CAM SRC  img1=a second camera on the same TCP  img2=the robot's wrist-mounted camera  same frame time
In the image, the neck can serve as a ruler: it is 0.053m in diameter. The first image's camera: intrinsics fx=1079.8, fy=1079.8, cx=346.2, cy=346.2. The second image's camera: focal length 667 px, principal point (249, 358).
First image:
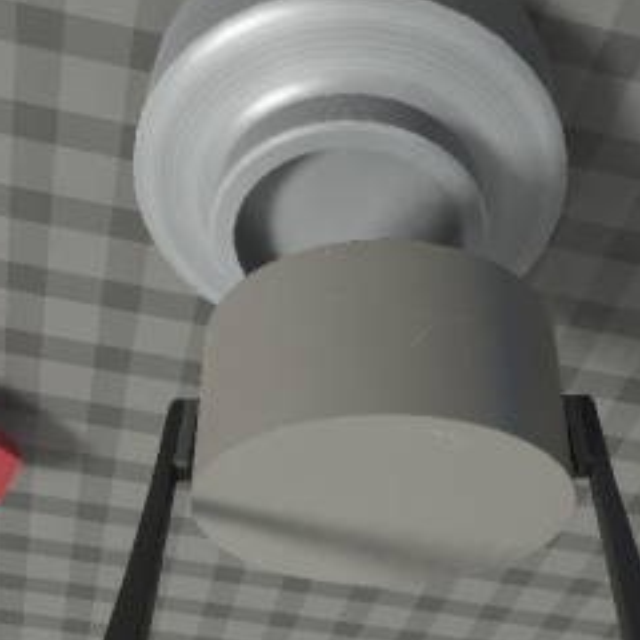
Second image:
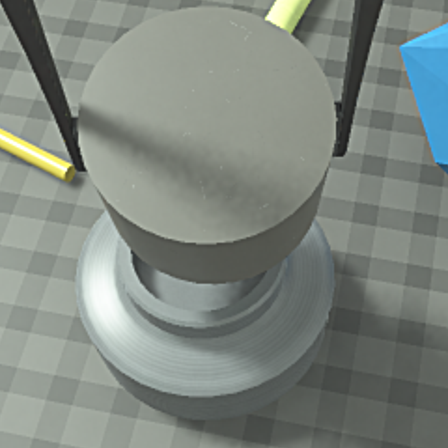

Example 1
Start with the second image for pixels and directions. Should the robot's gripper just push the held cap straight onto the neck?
No. Swing the held cap's back end 11° away from the camera, pivoting on its leading end. Move the held cap 6 mm left and 2 mm towards the camera. Then push it straight on.
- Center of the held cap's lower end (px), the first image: (379, 349)
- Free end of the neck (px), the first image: (348, 243)
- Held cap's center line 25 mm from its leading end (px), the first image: (381, 484)
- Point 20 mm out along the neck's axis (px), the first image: (347, 316)
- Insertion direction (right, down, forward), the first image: [0.01, -0.70, 0.71]
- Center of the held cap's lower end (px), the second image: (213, 180)
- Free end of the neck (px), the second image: (201, 247)
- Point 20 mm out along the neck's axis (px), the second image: (196, 210)
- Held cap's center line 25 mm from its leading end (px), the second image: (208, 131)
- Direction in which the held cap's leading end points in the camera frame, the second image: [-0.01, 0.19, 0.98]
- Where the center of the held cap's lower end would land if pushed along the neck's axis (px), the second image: (219, 240)
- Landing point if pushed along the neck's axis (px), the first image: (378, 235)
